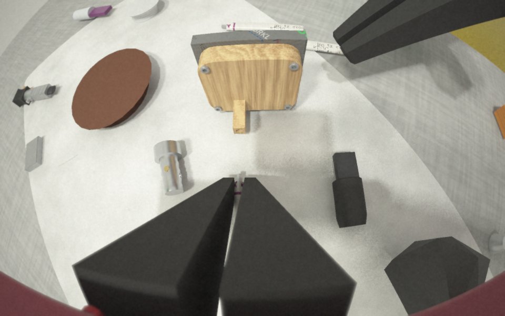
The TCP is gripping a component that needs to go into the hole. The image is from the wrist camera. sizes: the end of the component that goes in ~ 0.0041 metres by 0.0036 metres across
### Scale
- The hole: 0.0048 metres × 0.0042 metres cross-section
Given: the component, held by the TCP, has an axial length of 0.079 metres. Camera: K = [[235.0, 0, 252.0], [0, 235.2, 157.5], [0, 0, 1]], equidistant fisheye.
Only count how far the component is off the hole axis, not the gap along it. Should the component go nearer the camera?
Yes
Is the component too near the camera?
No
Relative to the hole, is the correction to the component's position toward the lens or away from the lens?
Toward the lens
